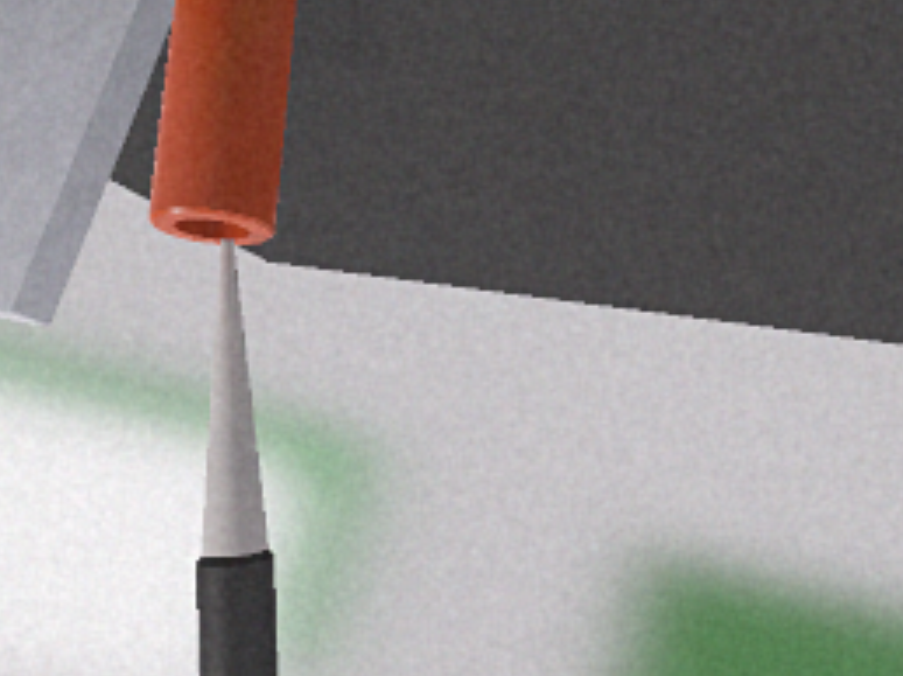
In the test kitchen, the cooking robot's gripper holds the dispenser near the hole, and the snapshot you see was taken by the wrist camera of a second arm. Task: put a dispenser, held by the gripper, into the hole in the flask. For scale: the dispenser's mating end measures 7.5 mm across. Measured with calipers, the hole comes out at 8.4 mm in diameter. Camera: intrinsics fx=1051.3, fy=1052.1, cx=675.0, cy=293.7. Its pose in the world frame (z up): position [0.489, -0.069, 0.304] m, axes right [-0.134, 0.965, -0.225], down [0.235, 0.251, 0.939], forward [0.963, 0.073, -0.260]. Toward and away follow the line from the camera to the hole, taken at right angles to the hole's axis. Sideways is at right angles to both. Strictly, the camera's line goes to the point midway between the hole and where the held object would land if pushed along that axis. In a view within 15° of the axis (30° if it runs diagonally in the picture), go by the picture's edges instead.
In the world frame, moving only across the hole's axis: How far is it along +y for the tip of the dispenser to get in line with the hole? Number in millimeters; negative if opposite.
-1.4
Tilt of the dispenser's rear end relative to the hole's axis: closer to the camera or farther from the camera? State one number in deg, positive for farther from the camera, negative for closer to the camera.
11
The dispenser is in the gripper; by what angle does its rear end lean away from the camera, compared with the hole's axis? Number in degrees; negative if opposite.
11
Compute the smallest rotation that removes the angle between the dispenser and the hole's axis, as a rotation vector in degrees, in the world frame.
[4, -12, 3]
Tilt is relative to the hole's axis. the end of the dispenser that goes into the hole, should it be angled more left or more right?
right
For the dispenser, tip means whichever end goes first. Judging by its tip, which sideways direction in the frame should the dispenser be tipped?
Right
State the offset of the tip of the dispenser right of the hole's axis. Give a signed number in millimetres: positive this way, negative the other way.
1.7
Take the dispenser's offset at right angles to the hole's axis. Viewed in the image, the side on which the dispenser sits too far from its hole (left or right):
Right
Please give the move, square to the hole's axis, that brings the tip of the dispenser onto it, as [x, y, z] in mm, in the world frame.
[-1.0, -1.4, 0.3]
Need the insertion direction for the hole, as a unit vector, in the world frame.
[0.00, -0.23, -0.97]
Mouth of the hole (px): (212, 229)
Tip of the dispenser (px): (226, 240)
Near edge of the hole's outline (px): (213, 219)
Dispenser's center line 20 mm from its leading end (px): (231, 408)
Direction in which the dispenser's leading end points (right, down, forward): [-0.03, -1.00, 0.01]
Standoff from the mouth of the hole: 1.0 mm
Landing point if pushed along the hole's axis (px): (227, 232)
